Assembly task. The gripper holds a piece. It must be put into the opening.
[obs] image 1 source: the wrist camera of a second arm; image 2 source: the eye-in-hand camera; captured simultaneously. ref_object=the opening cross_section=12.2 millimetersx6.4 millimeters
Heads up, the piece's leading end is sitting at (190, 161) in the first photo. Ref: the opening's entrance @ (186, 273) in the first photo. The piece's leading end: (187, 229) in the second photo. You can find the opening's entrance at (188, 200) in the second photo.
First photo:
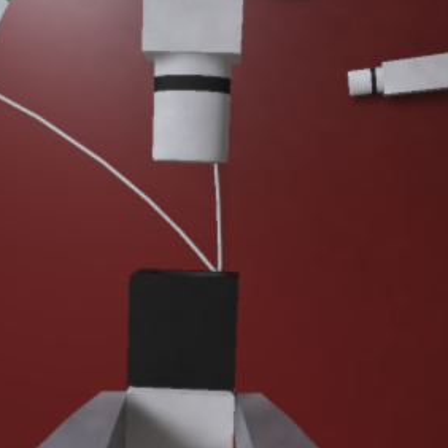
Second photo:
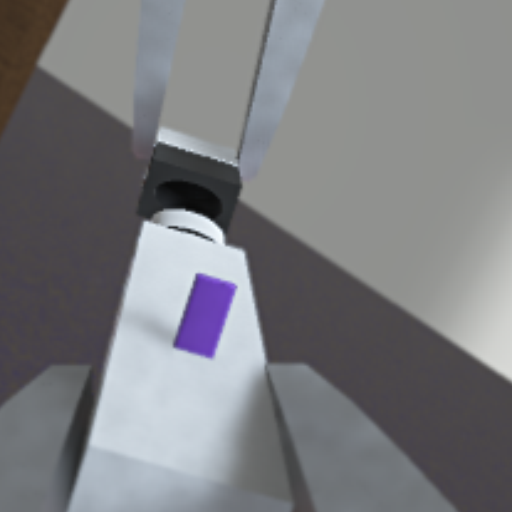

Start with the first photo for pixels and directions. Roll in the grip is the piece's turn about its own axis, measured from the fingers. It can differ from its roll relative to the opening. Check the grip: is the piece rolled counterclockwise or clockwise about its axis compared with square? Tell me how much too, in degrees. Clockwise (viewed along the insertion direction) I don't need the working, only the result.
17° clockwise

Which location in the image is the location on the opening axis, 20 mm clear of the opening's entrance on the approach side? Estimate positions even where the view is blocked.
(190, 143)

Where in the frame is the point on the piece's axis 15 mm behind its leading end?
(193, 62)

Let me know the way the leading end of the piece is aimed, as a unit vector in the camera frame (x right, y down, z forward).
[-0.03, 1.00, 0.06]

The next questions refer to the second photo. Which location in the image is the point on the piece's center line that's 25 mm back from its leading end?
(185, 282)

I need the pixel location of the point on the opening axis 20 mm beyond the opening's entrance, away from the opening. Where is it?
(187, 232)

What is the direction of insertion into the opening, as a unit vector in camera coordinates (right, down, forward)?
[-0.01, -0.15, 0.99]

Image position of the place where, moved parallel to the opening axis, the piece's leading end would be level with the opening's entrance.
(188, 201)

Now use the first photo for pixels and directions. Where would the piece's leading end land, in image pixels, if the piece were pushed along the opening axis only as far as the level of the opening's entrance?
(186, 273)

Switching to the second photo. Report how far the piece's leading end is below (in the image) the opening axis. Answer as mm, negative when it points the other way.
0.2
